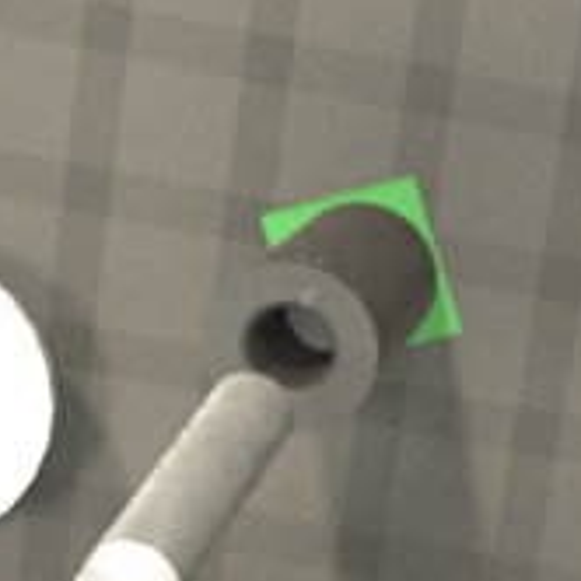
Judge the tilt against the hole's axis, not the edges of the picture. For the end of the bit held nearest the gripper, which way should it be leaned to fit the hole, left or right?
right
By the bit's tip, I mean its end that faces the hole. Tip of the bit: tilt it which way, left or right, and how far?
3° to the left
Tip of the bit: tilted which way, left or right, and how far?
3° to the right
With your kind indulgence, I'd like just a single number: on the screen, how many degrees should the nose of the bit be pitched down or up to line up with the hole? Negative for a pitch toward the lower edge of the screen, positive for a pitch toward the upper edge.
-10°
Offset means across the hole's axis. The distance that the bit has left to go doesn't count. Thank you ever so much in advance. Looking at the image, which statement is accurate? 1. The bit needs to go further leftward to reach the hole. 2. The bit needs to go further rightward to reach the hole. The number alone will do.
1
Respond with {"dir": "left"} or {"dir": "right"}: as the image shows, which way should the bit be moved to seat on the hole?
{"dir": "left"}
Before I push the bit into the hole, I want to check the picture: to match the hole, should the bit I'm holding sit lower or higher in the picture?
lower
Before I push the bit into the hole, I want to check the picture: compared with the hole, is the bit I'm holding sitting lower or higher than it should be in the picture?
higher
